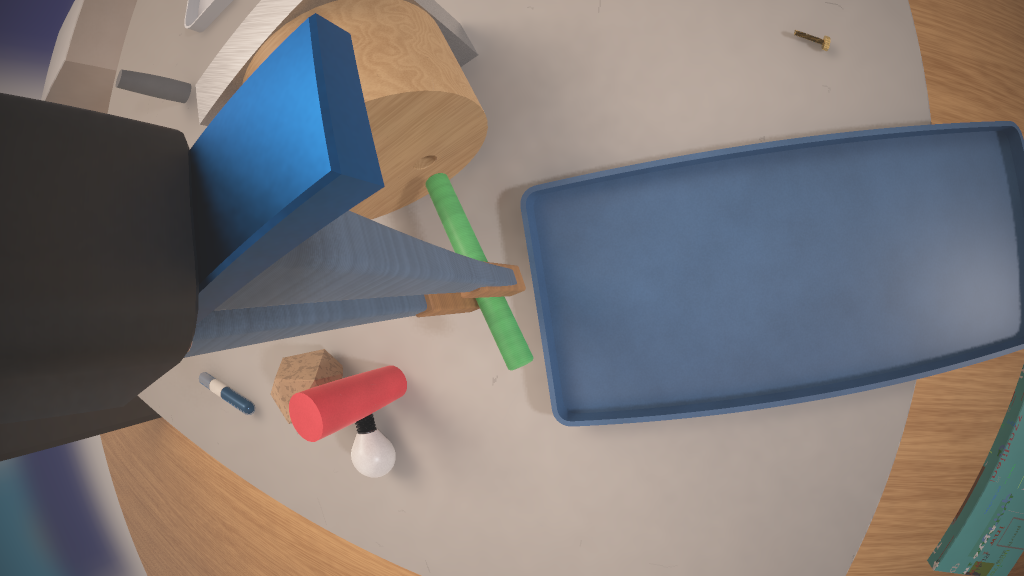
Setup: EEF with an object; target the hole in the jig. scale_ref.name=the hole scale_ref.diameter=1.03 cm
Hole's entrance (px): (425, 162)
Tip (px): (435, 179)
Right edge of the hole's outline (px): (436, 157)
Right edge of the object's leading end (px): (445, 175)
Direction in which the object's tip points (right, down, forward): [-0.42, -0.87, 0.26]
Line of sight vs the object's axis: 57°
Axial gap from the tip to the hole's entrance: 11.1 mm
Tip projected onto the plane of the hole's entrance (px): (426, 158)

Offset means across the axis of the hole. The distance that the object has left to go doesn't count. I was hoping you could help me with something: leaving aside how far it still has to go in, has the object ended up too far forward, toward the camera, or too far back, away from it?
forward

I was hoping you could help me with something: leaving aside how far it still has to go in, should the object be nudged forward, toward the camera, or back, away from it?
back

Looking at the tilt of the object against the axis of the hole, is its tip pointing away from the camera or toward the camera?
Away

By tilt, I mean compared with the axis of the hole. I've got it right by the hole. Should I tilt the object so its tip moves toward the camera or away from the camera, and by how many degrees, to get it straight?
Tip toward the camera, 10°
